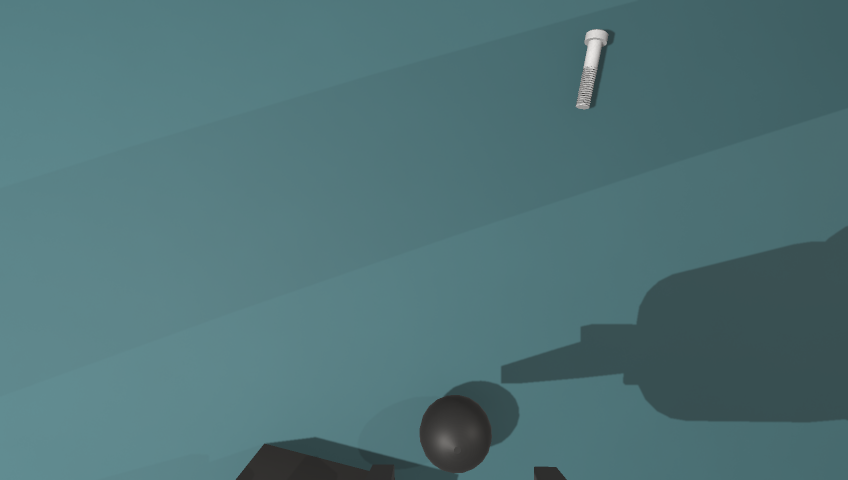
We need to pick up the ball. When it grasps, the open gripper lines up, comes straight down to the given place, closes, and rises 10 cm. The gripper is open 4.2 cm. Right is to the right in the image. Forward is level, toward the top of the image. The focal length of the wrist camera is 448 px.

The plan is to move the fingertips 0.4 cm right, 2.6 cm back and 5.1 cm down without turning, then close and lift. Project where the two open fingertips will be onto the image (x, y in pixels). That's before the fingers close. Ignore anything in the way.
(413, 470) and (514, 472)

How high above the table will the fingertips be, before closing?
1.7 cm

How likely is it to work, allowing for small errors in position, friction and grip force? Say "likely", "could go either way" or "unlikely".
unlikely

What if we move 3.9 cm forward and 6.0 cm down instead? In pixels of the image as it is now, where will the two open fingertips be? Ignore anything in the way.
(405, 309) and (502, 310)

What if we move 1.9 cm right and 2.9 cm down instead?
(452, 432) and (567, 434)

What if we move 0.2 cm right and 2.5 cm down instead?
(407, 436) and (525, 438)
